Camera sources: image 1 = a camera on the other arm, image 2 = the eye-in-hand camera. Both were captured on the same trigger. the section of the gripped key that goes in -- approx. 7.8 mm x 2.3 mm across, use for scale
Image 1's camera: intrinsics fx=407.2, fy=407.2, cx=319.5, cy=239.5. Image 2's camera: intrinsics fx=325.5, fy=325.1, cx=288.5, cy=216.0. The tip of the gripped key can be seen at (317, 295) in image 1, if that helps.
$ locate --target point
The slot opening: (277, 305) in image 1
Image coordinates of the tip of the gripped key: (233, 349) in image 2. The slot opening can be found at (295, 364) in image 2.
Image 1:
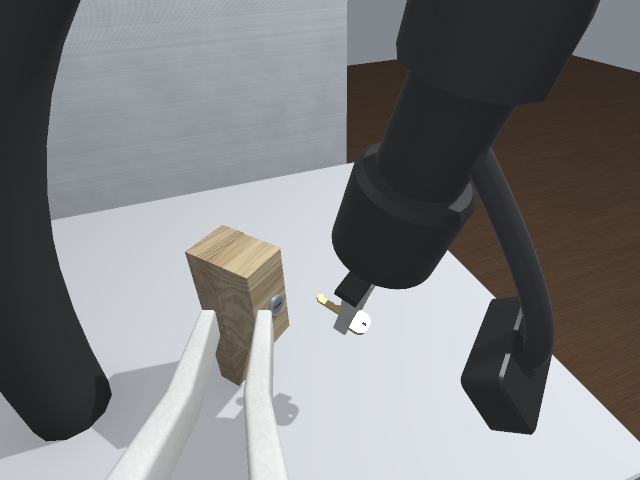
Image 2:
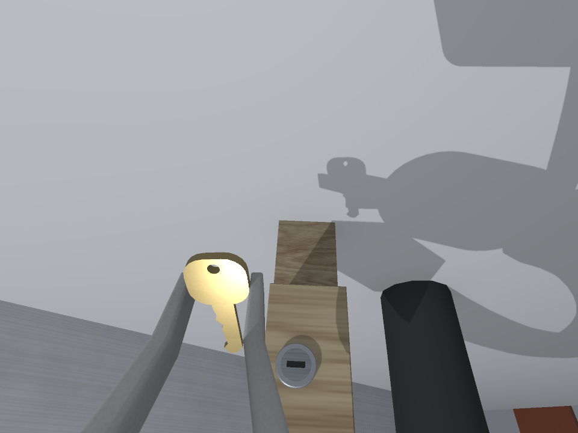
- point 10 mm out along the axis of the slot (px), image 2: (296, 358)

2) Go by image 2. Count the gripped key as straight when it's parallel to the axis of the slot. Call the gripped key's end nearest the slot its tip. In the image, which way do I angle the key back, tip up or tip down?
Tip up

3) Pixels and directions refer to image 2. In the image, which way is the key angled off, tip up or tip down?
Tip down
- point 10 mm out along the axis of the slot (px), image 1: (287, 310)
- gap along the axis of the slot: 22.2 mm
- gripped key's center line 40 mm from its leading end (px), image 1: (359, 322)
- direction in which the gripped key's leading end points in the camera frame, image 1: [-0.84, -0.51, 0.17]
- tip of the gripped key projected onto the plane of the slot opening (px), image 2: (240, 363)

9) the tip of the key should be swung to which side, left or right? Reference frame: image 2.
left

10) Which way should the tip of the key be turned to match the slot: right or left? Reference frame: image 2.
Left

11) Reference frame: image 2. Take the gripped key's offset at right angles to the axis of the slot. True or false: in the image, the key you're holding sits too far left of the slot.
True

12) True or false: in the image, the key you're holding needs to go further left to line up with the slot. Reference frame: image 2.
False
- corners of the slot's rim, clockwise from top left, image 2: (286, 360), (305, 361), (305, 368), (286, 367)
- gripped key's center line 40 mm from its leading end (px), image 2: (216, 274)
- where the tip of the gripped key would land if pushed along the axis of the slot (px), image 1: (295, 286)

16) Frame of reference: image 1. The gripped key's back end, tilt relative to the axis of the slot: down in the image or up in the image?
down

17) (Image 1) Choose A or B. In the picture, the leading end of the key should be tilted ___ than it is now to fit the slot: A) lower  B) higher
A
